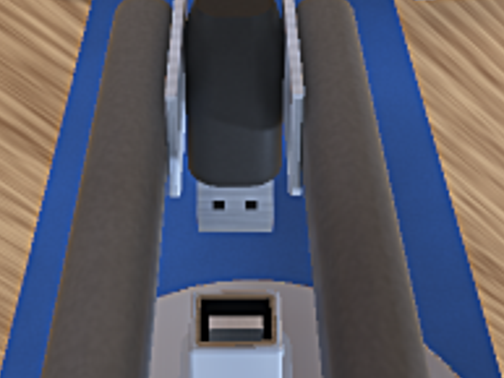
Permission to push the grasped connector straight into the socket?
Yes. It's lined up and straight, so guide it straight in.
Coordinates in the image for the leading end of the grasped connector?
(235, 214)
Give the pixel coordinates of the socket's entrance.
(235, 319)
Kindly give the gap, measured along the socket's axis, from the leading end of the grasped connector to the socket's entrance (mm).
23 mm
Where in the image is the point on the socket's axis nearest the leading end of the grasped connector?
(235, 215)
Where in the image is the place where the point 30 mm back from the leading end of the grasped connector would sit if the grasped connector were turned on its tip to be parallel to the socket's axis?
(234, 53)
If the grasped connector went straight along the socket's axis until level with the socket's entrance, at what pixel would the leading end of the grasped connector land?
(235, 317)
